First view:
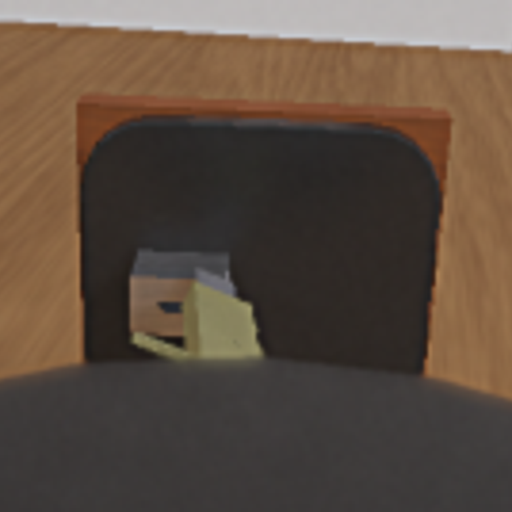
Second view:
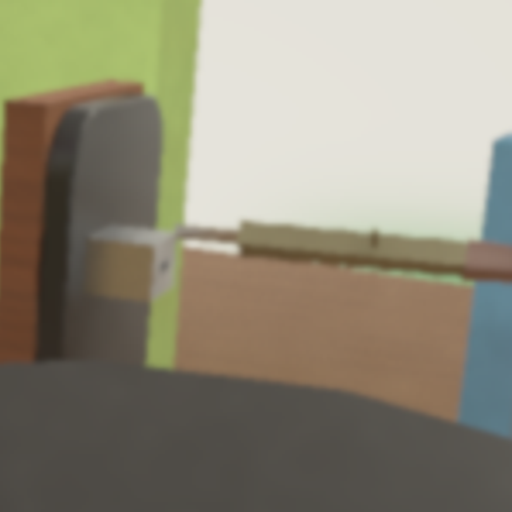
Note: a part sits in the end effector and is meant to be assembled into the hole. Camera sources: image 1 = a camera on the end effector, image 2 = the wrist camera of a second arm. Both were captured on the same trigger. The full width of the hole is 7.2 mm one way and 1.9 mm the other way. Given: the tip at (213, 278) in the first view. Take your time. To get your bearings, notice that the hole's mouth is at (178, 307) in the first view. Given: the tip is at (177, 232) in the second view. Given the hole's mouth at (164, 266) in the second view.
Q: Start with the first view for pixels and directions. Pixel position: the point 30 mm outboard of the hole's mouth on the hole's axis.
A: (161, 392)

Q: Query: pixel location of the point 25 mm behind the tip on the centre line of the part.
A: (222, 344)

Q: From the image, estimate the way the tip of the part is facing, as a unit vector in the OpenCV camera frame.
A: [-0.09, -0.42, 0.90]

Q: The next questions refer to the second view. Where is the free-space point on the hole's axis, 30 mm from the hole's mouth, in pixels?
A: (336, 287)

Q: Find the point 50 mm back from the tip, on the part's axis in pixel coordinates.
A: (467, 260)

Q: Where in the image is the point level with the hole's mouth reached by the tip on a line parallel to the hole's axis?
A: (174, 231)

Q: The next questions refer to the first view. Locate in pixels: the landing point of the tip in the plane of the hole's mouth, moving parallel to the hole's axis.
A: (213, 277)

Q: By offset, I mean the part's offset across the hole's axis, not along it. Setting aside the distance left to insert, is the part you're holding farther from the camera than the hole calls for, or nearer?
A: Nearer

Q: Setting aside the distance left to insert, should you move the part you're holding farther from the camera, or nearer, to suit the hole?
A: Farther

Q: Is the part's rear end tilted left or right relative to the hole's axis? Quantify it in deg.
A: right, 6°

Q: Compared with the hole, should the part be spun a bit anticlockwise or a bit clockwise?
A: anticlockwise

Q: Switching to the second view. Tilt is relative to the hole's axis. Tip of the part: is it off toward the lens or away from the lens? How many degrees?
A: Toward the lens, 5°

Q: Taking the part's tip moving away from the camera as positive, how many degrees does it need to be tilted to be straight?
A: 5°
